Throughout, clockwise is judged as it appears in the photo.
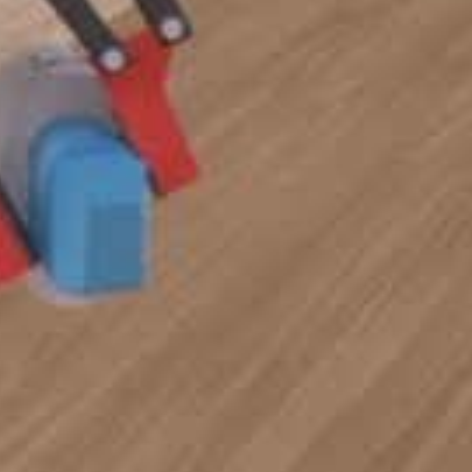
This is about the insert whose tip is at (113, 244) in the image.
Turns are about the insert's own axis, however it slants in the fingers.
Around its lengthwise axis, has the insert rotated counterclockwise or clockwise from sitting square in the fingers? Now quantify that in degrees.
clockwise, 29°
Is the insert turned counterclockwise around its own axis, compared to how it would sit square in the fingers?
no
